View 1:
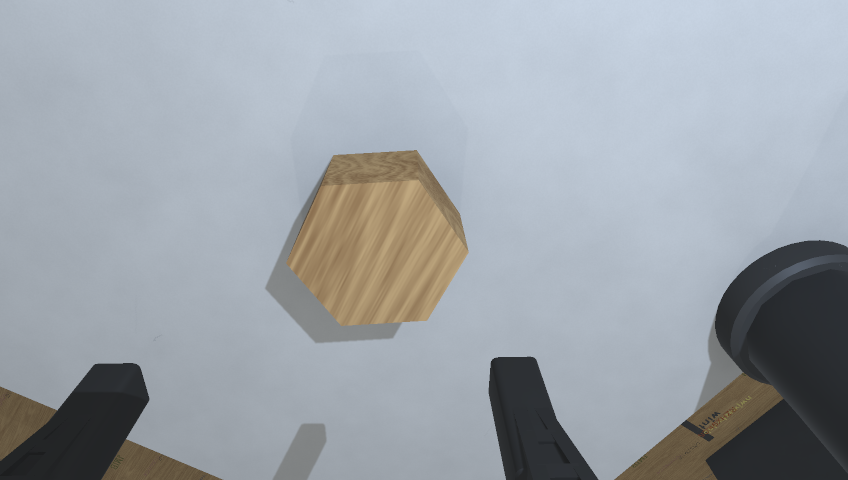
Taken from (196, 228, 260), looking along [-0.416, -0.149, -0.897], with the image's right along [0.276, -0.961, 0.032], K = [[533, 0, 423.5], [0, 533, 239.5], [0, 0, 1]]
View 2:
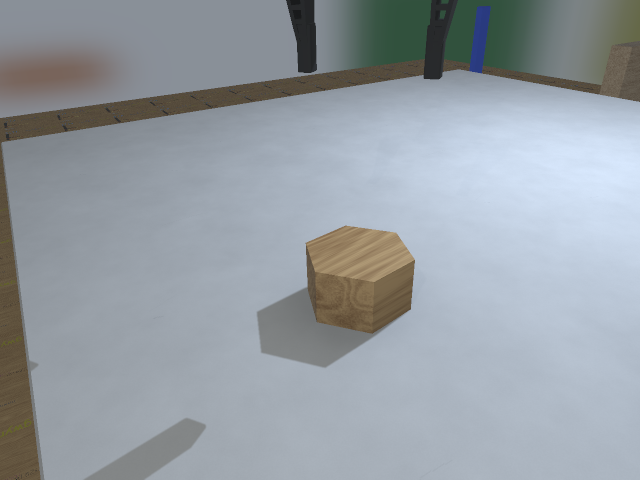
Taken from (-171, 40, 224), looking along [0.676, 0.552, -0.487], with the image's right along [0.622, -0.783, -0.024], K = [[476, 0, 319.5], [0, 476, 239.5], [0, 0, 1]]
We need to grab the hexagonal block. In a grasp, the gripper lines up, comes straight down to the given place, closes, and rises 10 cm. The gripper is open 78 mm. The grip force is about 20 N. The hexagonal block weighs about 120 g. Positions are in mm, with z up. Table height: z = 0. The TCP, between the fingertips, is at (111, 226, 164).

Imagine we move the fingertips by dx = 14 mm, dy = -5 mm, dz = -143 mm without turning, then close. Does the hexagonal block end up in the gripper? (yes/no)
no
